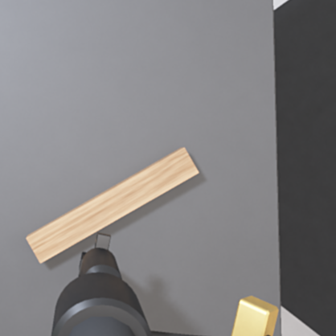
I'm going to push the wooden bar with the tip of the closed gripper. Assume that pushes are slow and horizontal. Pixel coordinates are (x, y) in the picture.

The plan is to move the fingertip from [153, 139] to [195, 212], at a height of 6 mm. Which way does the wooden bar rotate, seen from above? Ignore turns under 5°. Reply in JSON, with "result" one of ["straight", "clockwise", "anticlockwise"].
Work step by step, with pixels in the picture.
In the picture, it goes mostly down.
The center of mass is at [111, 204].
The push's line passes right of the center of mass.
Pushing down, right of the center of mass, turns it clockwise.
Answer: {"result": "clockwise"}
